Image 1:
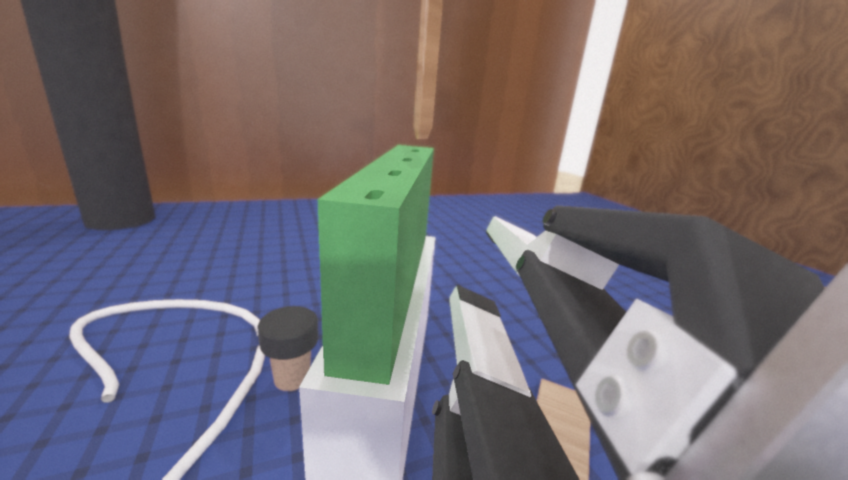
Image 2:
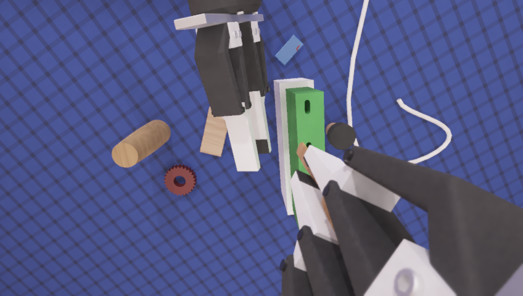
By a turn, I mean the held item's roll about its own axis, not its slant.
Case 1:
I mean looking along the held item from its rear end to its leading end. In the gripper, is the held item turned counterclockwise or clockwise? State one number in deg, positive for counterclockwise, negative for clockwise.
3.8
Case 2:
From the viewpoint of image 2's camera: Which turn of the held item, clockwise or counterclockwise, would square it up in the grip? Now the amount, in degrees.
clockwise, 3.8 degrees
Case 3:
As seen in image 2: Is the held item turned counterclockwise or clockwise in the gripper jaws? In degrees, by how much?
counterclockwise, 3.8 degrees
